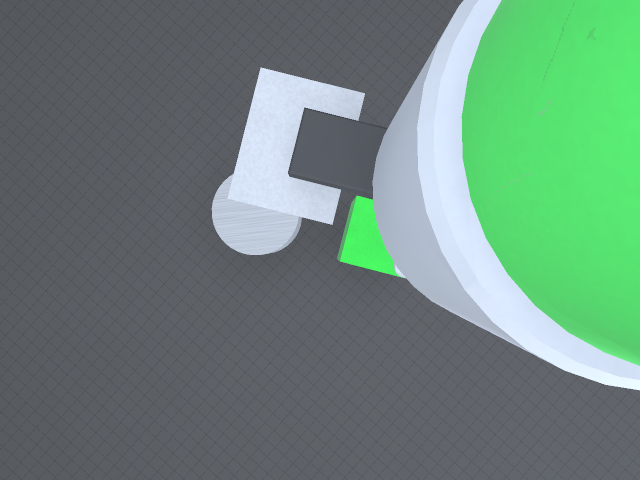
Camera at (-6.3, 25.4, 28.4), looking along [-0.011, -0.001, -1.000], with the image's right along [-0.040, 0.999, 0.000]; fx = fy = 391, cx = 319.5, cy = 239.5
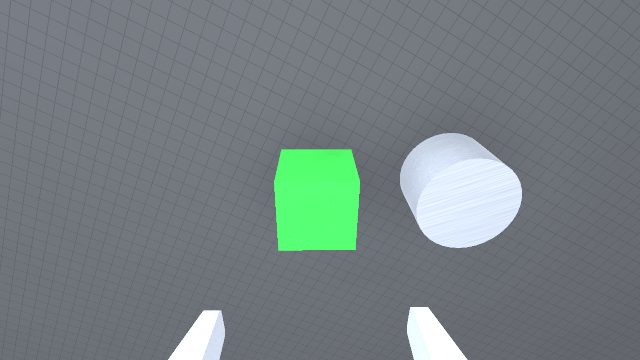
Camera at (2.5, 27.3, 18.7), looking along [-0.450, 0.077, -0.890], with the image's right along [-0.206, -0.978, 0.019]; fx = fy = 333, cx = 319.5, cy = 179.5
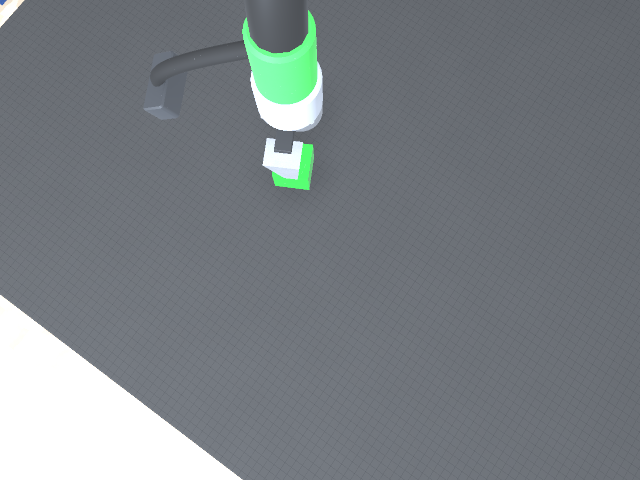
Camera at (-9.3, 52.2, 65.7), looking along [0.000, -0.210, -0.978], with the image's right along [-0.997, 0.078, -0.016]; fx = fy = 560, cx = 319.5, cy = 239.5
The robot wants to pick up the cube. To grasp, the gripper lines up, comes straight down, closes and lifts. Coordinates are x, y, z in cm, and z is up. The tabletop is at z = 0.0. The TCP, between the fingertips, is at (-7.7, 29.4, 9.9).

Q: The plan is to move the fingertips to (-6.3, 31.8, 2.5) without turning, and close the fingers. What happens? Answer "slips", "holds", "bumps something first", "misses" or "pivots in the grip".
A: bumps something first

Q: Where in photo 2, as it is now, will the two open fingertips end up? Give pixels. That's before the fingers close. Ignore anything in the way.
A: (206, 200) and (331, 198)

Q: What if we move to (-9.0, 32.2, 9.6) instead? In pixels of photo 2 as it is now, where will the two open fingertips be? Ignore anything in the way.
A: (172, 347) and (343, 343)

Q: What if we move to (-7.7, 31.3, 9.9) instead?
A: (176, 328) and (360, 325)

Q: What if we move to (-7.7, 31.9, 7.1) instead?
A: (187, 277) and (339, 275)

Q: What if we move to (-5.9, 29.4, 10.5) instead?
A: (200, 298) and (408, 295)
